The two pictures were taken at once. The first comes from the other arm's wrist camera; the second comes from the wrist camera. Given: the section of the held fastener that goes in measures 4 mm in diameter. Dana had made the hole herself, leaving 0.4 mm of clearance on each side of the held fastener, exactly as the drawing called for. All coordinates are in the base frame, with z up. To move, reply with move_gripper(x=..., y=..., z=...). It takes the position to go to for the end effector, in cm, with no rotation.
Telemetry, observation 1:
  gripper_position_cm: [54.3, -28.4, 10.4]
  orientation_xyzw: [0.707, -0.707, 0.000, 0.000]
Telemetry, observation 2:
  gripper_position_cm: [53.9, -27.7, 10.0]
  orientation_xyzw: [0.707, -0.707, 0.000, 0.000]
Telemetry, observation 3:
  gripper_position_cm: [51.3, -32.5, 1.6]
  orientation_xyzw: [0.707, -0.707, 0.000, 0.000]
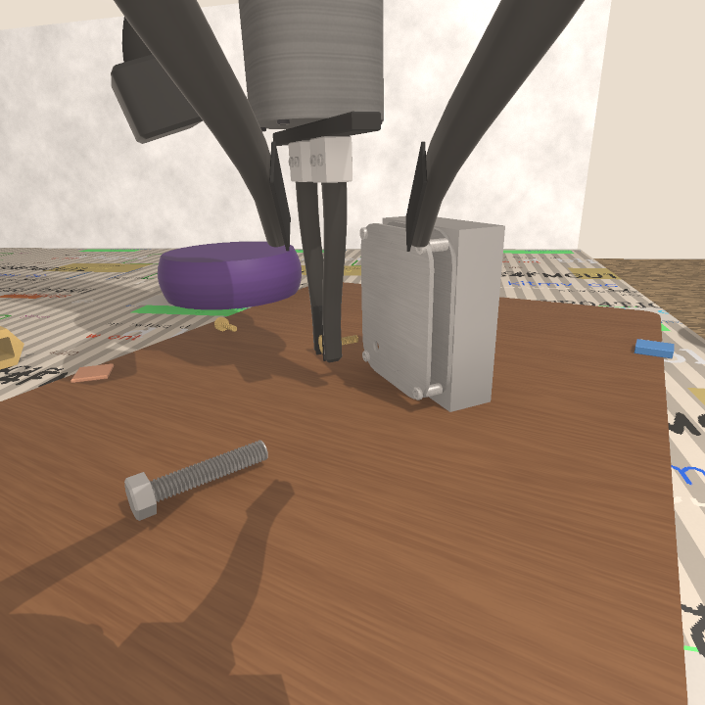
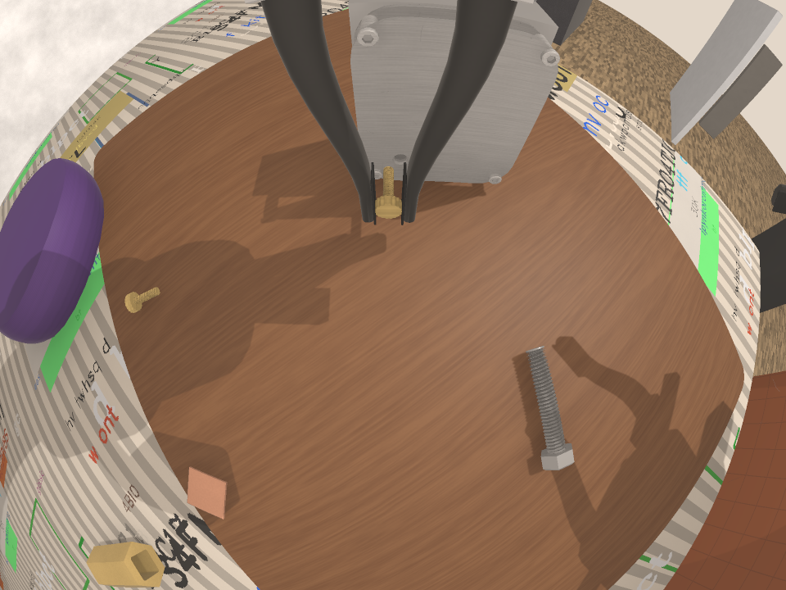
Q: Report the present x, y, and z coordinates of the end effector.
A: [51.3, -32.5, 1.6]
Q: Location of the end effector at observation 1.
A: [54.3, -28.4, 10.4]
